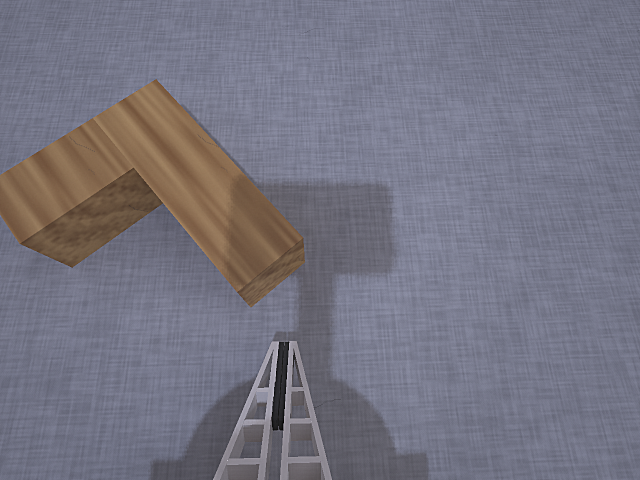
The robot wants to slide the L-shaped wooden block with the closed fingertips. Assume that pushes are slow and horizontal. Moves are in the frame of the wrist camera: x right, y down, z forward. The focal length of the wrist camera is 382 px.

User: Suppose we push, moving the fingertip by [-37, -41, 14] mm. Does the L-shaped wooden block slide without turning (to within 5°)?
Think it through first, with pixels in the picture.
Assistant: The push goes from [284, 346] to [196, 234].
In the picture, it goes mostly up.
The center of mass is at [163, 194]. Projected to the push's height, it's at [166, 197].
The push's line passes through the center of mass.
Pushing up, through the center of mass, slides it with almost no turn.
Answer: Yes

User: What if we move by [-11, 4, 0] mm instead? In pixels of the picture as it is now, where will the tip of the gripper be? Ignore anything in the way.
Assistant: [254, 356]

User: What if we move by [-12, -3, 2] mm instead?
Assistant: [252, 336]
